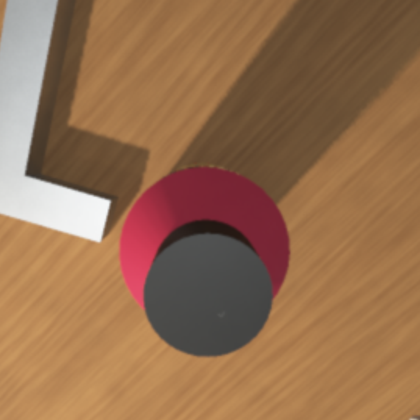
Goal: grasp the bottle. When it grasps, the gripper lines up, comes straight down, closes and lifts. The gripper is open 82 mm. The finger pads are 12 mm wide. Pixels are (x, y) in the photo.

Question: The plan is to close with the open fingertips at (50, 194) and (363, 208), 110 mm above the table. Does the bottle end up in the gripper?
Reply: No.
